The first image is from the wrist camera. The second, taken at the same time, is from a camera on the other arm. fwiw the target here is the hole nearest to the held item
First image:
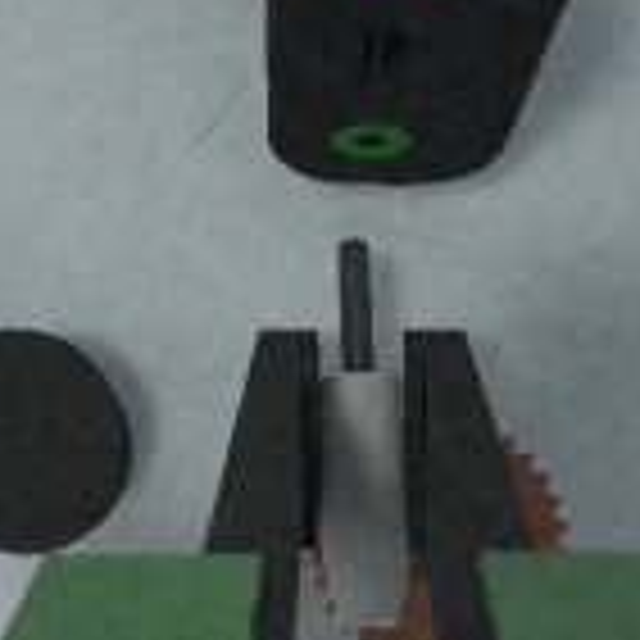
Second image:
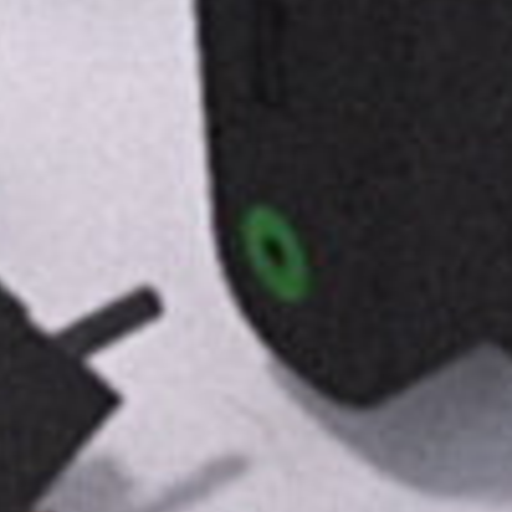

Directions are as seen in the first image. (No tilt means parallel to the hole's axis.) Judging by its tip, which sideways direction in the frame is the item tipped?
Left

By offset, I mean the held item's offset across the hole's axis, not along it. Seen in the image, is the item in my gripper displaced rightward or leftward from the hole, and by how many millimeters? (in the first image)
Leftward, 2.6 mm
